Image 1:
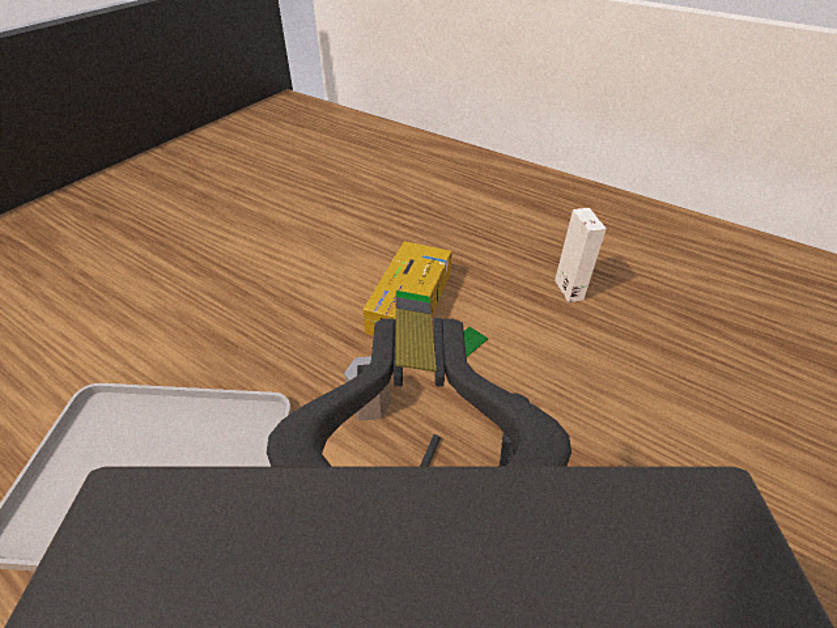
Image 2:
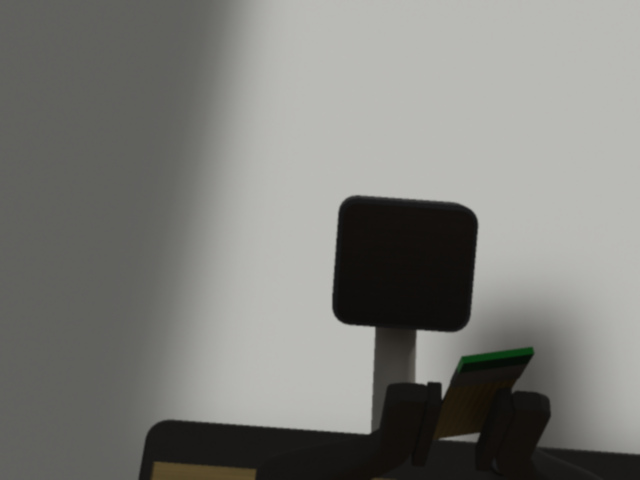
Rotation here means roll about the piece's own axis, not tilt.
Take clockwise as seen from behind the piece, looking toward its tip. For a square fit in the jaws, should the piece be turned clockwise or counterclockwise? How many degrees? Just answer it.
14 degrees counterclockwise
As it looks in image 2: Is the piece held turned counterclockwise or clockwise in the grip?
Counterclockwise
